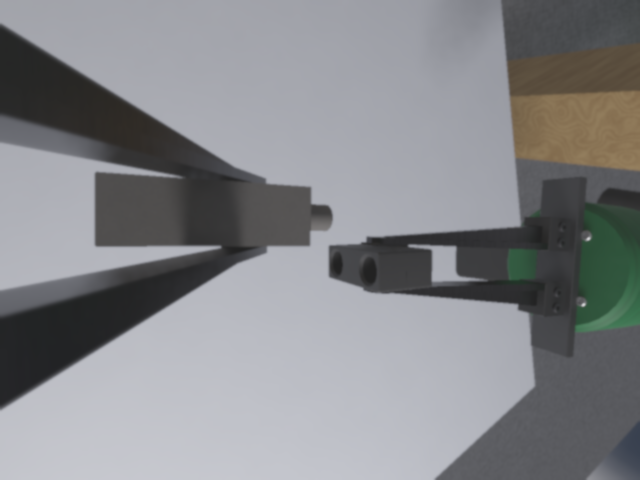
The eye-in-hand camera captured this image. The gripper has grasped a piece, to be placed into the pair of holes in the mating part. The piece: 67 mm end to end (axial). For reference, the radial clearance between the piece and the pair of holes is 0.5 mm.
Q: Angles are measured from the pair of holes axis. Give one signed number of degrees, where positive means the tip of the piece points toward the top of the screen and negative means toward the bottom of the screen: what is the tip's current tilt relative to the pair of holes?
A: -2
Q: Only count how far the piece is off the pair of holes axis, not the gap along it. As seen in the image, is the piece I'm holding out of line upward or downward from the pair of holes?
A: upward
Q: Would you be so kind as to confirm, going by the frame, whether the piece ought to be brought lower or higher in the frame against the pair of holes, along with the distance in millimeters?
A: Lower, 18.7 mm
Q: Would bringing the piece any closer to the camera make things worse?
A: Yes
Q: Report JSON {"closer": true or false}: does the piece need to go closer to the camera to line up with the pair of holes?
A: {"closer": false}
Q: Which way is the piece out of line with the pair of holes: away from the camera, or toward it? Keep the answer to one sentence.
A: It is out of line toward the camera.
